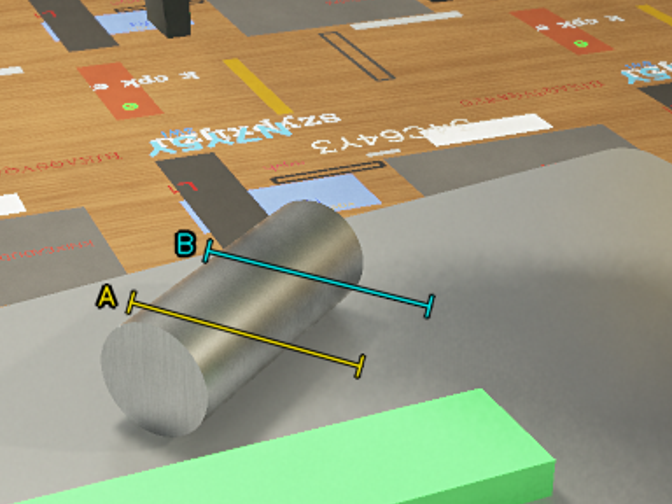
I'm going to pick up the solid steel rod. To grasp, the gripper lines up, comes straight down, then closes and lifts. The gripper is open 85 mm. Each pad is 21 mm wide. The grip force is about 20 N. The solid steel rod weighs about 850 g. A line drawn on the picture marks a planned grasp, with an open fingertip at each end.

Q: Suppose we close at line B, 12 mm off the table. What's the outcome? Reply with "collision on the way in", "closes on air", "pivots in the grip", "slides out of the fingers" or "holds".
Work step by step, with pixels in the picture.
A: Open fingertips: (207, 250) and (429, 306)
Way in: clear.
The fingers overlap it by 26 mm from their tips.
Width at the pads: 38 mm
Once gripped, the pads press on it head-on.
Weight: about 850 g
Center of mass: (239, 311), 44 mm horizontally from the middle of where it's gripped
That's more twist than the pads can resist.
Answer: pivots in the grip
